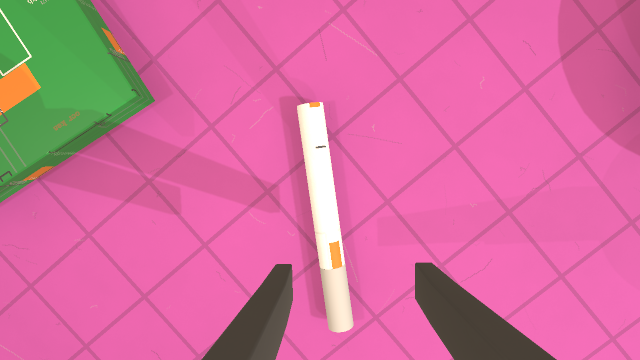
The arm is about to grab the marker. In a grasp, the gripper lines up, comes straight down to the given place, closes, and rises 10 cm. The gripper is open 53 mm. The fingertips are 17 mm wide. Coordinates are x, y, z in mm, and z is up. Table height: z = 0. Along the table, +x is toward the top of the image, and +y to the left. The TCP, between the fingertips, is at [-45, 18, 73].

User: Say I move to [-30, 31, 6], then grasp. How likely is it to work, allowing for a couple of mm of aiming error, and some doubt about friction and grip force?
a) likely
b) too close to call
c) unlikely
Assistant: a
